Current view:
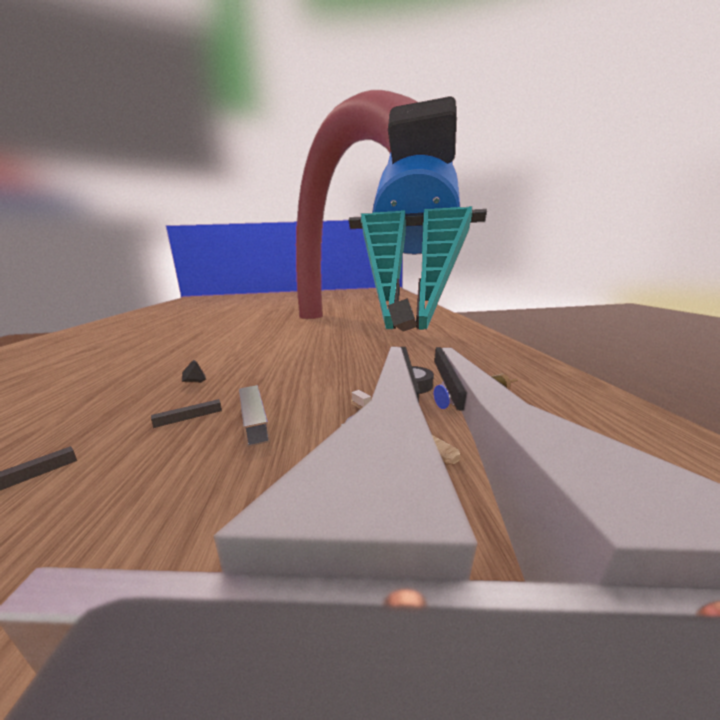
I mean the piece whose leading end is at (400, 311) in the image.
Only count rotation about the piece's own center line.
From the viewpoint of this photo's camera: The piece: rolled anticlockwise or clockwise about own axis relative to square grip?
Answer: Anticlockwise
